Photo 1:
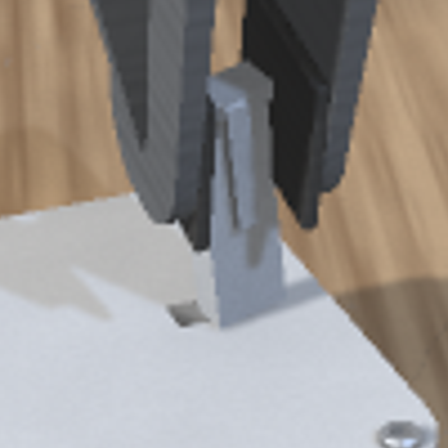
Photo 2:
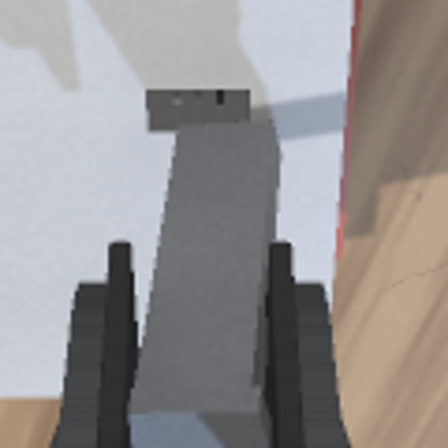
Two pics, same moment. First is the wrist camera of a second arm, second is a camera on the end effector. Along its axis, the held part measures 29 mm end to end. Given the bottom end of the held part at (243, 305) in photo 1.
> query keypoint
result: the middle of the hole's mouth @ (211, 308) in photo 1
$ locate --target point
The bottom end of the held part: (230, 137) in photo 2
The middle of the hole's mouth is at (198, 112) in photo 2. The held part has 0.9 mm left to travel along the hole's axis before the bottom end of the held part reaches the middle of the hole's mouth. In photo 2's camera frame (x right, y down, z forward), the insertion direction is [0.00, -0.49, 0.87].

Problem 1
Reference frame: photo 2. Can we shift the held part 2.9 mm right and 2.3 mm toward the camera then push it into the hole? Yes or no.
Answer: No. That move goes the wrong way. Tilt the held part's tail end 6° right and 7° toward the camera, pivoting on its leading end. Twist it 11° clockwise, as seen from its tail end. Move the held part 2.9 mm left and 2.3 mm toward the camera. Then slide it straight in.
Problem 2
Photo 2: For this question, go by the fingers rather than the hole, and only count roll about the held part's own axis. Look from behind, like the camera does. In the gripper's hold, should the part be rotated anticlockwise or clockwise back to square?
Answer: It should be rotated clockwise by 11 degrees.
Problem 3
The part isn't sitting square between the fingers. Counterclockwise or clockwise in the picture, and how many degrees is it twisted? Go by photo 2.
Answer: Counterclockwise, 11°
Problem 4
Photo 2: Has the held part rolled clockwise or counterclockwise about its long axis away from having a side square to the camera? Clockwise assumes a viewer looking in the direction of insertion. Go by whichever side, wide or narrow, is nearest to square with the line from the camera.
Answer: counterclockwise
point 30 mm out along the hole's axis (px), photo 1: (198, 62)
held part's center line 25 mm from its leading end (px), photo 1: (221, 121)
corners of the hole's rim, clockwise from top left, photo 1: (164, 306), (242, 290), (259, 310), (180, 327)
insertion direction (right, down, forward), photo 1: [-0.05, 0.77, 0.63]
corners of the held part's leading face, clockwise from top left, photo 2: (178, 123), (274, 117), (281, 151), (187, 156)
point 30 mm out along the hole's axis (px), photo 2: (197, 381)
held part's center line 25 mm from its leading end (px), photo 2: (201, 381)
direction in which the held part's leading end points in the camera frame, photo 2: [0.11, -0.60, 0.79]
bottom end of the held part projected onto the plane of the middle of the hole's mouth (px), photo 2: (229, 131)
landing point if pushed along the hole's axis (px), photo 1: (243, 312)
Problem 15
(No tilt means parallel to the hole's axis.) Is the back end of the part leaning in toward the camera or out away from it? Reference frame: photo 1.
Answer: toward
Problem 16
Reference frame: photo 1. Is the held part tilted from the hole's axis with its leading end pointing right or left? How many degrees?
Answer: right, 3°
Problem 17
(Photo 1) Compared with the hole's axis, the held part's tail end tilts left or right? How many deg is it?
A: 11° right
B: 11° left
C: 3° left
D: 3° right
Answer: C
